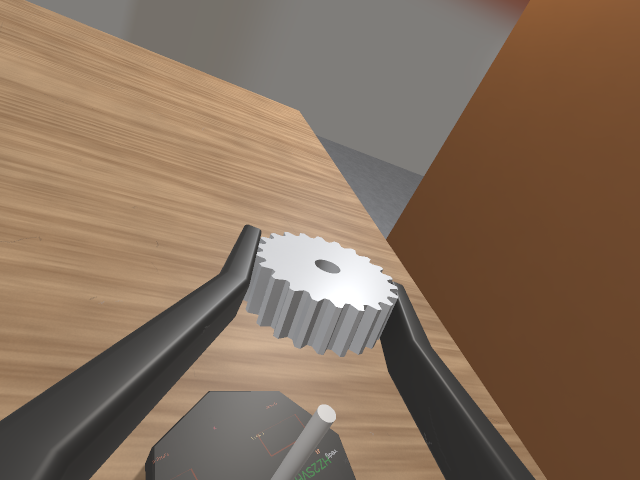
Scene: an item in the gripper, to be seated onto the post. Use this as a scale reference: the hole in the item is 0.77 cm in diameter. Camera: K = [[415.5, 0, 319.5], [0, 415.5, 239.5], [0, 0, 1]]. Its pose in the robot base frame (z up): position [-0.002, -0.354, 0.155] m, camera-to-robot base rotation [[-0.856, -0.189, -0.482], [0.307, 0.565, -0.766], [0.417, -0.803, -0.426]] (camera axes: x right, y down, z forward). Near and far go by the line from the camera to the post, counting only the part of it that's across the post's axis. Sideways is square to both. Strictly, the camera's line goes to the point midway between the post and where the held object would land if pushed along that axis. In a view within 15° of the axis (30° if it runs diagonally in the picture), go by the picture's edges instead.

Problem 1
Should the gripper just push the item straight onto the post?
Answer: No. Tilt the item's rear end 8° to the right and 3° nearer to the camera, pivoting on its lower end. Move the item 20.4 mm to the right and 1.8 mm nearer to the camera. Then slide it straight on.

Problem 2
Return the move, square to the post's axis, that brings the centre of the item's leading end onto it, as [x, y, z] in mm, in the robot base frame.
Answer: [-14.0, 15.0, 0.0]

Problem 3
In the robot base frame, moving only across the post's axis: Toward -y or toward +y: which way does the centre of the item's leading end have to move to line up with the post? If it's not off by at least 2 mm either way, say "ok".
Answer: +y

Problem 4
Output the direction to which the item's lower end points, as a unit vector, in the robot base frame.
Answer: [-0.07, 0.13, -0.99]

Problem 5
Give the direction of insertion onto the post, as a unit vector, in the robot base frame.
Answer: [0.00, 0.00, -1.00]

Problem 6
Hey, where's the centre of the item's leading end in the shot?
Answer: (312, 307)

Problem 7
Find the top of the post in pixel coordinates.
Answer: (326, 413)

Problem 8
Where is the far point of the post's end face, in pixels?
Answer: (330, 406)

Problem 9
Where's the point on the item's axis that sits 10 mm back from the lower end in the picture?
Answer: (322, 279)

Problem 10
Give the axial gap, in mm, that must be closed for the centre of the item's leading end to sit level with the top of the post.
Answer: 29.0 mm

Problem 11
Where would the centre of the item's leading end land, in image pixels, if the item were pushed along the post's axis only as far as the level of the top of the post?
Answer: (275, 373)

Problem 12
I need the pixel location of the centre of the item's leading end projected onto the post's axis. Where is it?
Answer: (370, 349)

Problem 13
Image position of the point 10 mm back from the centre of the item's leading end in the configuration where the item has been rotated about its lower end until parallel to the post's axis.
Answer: (326, 282)
